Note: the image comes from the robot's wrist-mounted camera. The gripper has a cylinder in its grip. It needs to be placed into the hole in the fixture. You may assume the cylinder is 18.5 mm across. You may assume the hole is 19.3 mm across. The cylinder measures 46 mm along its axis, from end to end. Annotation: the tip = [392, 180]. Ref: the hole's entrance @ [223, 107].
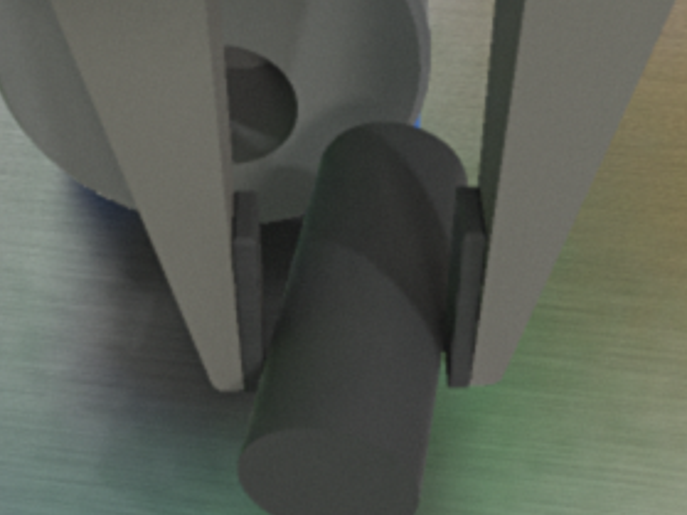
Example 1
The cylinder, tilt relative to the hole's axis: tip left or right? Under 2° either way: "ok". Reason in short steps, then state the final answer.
Tip at [392, 180]
30 mm back along its center line: [353, 366]
If it were straight, that would be at [395, 367]
The difference has a component of 42.5 px left
At about 9.32 px/mm, that's 42.5 / 9.32 = 4.6 mm
Its tail end leans asin(4.6 / 30) = 9° that way, so its tip points right
So: Right
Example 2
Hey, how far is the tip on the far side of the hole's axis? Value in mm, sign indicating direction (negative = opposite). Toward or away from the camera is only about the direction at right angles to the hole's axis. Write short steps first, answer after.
Tip at [392, 180], hole at [223, 107]
Gap along the axis ≈ 12.2 mm
Pushed straight in, it lands at [391, 117]
Its miss has a component of 1.5 px to the far side
Scale that way ≈ 6.14 px/mm
Offset = 1.5 / 6.14 = 0.2 mm
So: 0.2
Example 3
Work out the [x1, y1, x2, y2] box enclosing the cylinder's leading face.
[319, 121, 467, 234]
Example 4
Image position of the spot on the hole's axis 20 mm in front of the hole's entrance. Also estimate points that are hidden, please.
[210, 213]
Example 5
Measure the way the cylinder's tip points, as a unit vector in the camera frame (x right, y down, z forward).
[0.18, -0.74, 0.65]
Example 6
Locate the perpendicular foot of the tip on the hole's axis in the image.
[215, 169]
